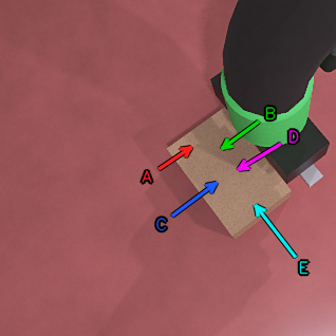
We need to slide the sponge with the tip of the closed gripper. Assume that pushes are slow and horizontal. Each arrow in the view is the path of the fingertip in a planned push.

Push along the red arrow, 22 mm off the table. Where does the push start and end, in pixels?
From [159, 168] to [190, 147]

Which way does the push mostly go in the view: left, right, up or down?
right

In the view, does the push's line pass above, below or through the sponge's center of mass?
Above it

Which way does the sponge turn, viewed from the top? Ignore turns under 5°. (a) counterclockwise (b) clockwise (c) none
b
